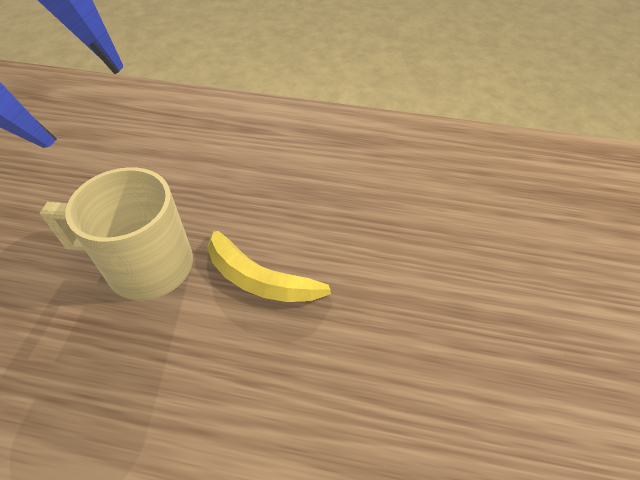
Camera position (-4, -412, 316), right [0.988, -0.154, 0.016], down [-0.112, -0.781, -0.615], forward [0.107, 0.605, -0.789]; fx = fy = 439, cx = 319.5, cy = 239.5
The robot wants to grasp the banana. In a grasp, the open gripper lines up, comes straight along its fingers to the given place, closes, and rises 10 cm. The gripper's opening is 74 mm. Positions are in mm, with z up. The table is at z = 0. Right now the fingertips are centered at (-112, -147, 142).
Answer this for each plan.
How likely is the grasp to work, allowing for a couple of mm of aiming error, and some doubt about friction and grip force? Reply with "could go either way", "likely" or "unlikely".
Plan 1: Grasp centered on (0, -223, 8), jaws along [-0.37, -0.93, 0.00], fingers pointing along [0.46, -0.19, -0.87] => likely
